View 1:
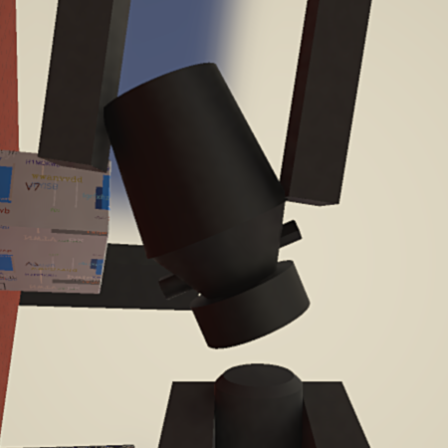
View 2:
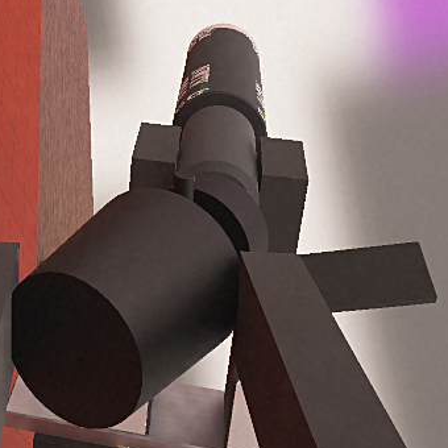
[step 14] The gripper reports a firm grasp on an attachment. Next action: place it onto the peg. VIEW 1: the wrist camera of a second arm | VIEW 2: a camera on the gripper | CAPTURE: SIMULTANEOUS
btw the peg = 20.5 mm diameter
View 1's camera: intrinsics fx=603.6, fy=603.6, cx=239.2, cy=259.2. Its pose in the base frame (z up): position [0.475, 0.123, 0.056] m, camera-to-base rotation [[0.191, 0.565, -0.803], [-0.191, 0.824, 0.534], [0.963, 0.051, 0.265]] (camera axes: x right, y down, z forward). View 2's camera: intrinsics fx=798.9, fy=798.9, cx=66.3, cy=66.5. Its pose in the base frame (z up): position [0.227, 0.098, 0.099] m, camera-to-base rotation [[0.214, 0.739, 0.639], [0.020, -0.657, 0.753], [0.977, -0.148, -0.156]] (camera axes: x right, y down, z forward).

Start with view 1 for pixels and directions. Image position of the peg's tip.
x=258, y=374
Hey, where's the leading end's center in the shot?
x=258, y=323
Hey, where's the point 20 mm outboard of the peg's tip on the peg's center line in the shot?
x=259, y=290
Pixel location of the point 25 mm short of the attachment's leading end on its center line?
x=216, y=223
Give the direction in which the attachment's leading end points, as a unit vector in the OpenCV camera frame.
[0.39, 0.91, 0.12]
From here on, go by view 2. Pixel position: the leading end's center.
x=212, y=228
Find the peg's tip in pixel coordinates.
x=214, y=203
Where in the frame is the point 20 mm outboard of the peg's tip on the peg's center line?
x=212, y=244
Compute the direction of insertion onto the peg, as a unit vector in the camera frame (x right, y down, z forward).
[0.20, -0.27, 0.94]
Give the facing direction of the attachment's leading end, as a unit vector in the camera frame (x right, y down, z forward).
[0.56, -0.19, 0.80]
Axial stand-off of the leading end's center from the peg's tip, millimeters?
12.2 mm
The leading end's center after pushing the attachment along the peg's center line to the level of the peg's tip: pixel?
x=214, y=204
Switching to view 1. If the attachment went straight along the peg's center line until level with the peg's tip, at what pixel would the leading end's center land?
x=258, y=374
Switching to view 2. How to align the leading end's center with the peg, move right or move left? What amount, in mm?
0.1 mm right
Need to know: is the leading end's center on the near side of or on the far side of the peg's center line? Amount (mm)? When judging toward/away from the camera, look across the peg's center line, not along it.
0.2 mm to the far side
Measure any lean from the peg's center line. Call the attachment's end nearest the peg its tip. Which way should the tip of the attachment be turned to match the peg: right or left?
Left
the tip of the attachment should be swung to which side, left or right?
left
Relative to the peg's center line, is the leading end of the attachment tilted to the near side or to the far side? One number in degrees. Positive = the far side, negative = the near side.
+2
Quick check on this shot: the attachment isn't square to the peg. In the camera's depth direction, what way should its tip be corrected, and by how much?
Toward the camera, 2°
